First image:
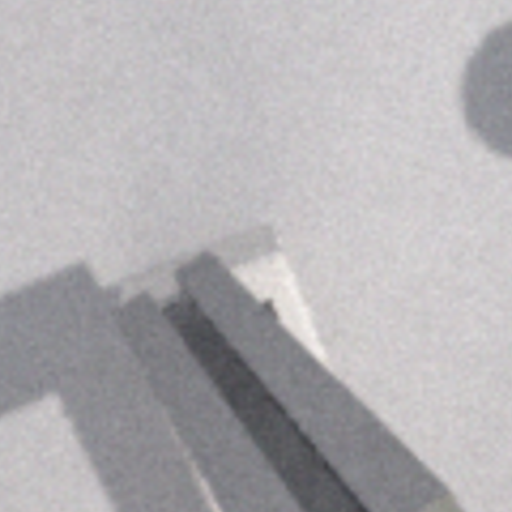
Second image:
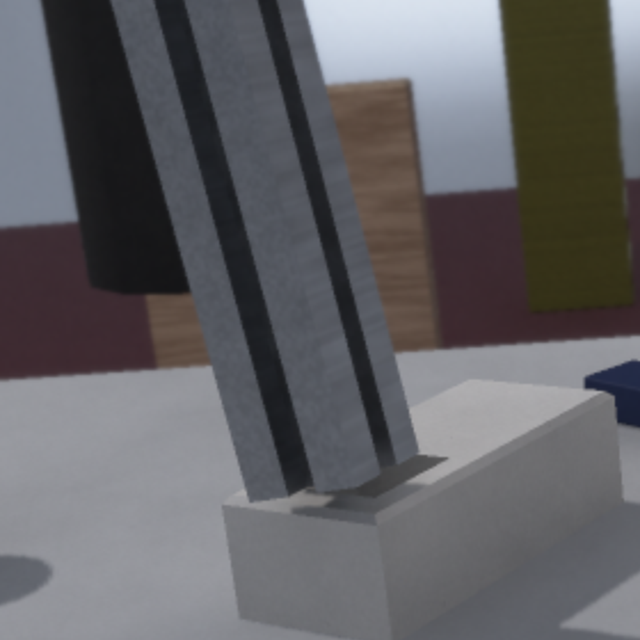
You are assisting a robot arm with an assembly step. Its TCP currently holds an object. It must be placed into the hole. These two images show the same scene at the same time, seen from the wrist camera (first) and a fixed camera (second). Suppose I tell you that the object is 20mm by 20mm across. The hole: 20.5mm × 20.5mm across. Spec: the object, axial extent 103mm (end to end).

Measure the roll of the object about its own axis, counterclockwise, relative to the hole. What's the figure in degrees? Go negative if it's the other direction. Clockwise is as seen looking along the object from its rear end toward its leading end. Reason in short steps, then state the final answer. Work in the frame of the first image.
Across its leading end, its midline runs from (140, 357) to (234, 293)
Matched to the hole, that would run from (136, 349) to (238, 300)
So it's rolled about 9° counterclockwise
So: 9

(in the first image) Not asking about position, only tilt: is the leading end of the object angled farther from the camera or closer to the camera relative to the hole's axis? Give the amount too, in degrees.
1° farther

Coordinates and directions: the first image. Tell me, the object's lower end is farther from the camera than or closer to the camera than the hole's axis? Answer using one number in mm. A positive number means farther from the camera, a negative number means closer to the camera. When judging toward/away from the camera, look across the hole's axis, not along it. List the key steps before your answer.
The first image: leading end at (188, 324), hole at (239, 367)
The second image: leading end at (335, 477), hole at (363, 471)
Let g be the gap along the axis, d the offset away from the first image's camera, and s the offset to the right in the first image
s ≈ -8.2 mm
In the first image it looks -9.4 mm out along the axis: 0.38 g + 0.93 d + 0.05 s = -9.4
In the second image it looks -0.4 mm out along the axis: 0.95 g + 0.18 d + 0.25 s = -0.4
Solving: g = 3.9 mm, d = -11.2 mm
So: -11.2

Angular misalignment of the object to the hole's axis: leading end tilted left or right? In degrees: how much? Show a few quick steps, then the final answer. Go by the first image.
Leading end at (188, 324)
50 mm back along its center line: (264, 426)
If it were straight, that would be at (198, 447)
The difference has a component of 68.2 px right
At about 7.26 px/mm, that's 68.2 / 7.26 = 9.4 mm
Its rear end leans asin(9.4 / 50) = 11° that way, so its leading end points left
So: 11° left

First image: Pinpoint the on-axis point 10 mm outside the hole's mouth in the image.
(243, 388)

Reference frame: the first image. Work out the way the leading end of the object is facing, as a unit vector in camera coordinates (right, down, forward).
[-0.34, -0.16, 0.93]

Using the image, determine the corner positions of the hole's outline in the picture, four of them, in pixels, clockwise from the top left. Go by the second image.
(274, 485), (352, 446), (450, 458), (374, 497)

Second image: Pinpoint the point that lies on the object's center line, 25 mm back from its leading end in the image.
(294, 322)

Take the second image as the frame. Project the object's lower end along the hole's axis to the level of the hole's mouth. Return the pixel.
(338, 500)

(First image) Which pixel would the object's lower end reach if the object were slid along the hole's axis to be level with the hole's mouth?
(187, 317)

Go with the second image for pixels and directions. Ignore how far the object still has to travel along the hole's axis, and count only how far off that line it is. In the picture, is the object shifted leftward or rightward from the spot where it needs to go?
It's shifted leftward.

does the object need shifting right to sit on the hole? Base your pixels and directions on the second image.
yes
